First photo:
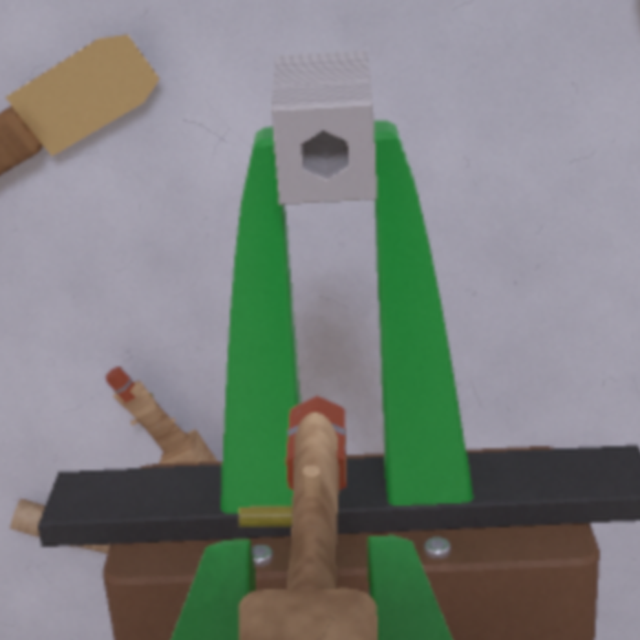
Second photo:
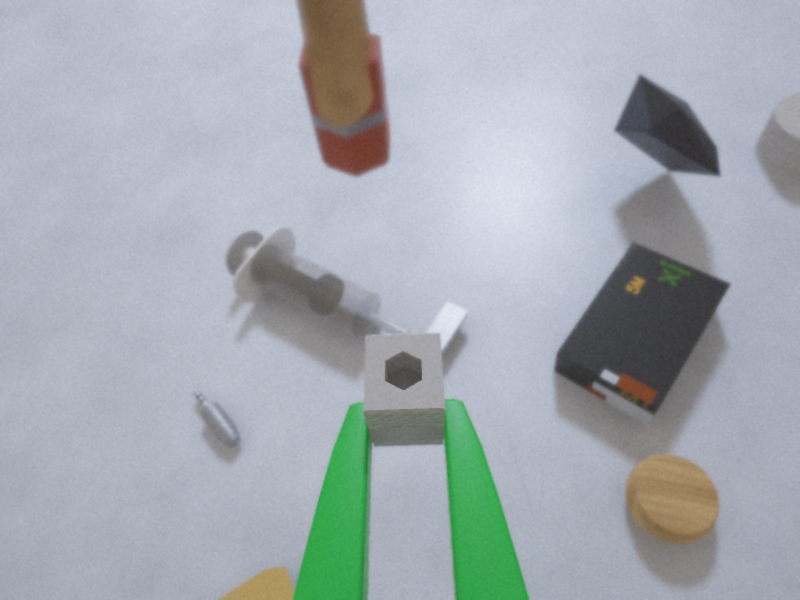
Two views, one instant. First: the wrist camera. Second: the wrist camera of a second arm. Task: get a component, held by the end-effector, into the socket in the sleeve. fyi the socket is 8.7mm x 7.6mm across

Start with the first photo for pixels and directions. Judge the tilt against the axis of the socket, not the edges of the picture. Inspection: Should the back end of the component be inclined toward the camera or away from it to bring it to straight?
The back end should be inclined 3° away from the camera.
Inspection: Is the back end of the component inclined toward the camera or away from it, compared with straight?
The back end is inclined 3° toward the camera.
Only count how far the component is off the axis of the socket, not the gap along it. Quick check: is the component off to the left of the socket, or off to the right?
It's off to the left.
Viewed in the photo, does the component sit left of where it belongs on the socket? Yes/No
Yes
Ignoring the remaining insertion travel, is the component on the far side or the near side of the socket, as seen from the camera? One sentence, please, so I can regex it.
It is on the far side.
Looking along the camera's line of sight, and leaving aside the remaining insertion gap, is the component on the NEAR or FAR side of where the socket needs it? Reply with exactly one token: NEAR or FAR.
FAR
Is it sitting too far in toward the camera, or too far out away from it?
Too far out away from it
